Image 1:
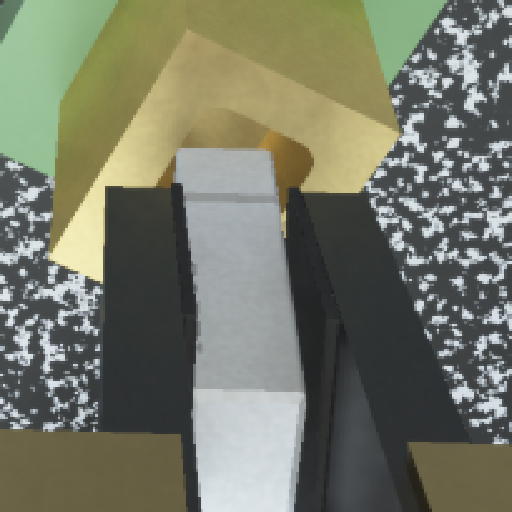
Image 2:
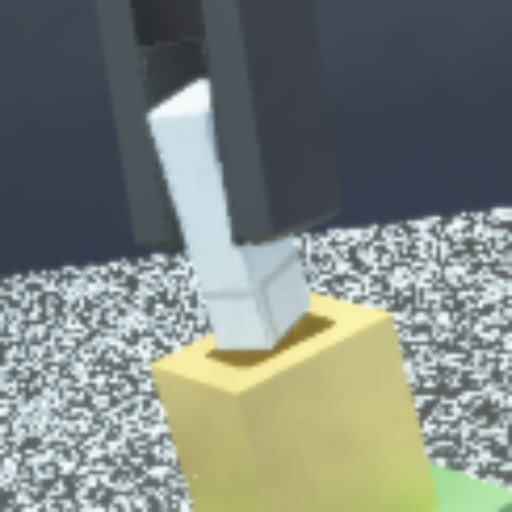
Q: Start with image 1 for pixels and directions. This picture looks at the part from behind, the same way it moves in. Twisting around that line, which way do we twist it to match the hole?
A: Clockwise.

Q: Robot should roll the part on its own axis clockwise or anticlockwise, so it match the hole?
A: clockwise

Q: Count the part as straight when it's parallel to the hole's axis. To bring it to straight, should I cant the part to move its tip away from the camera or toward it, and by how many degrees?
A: Tip away from the camera, 2°

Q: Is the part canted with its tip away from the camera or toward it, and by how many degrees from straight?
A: Tip toward the camera, 2°
